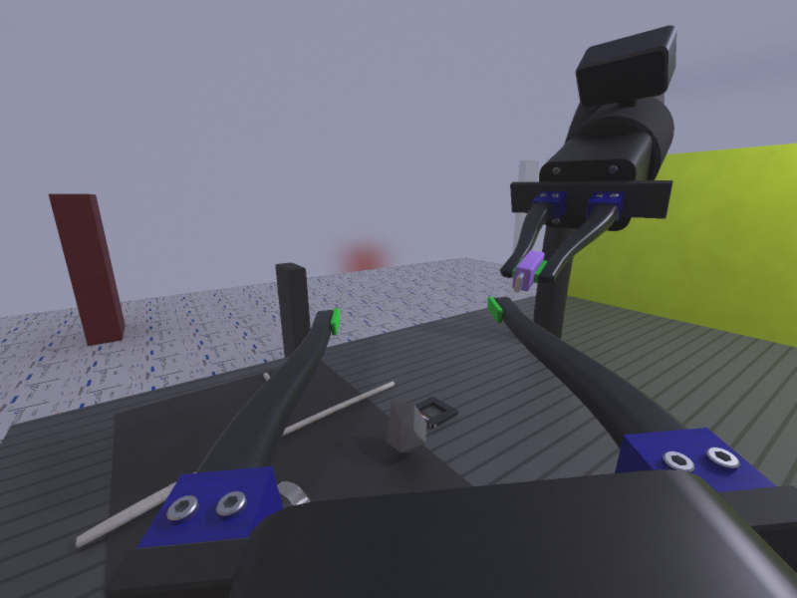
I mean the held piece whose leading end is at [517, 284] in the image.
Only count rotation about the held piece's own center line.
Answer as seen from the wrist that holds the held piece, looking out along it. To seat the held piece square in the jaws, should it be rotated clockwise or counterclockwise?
Clockwise
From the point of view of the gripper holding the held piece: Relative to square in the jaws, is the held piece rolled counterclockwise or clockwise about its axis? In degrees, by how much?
Counterclockwise, 6°
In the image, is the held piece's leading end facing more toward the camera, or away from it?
Toward
